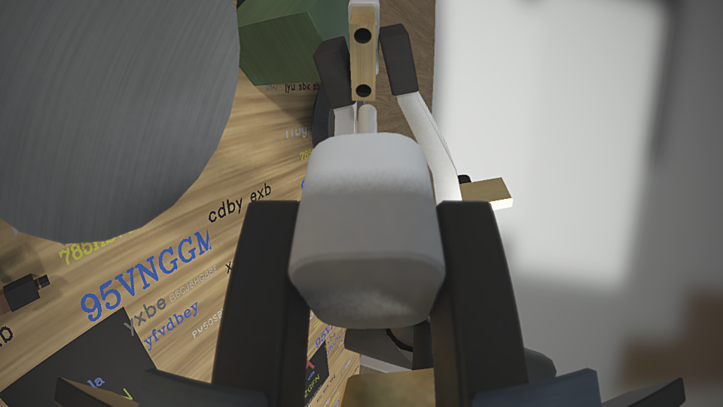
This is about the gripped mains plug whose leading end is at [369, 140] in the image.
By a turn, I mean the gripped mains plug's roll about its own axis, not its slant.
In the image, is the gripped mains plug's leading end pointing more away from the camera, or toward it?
away
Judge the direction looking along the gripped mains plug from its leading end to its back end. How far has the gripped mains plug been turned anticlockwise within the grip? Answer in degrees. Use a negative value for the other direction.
-4
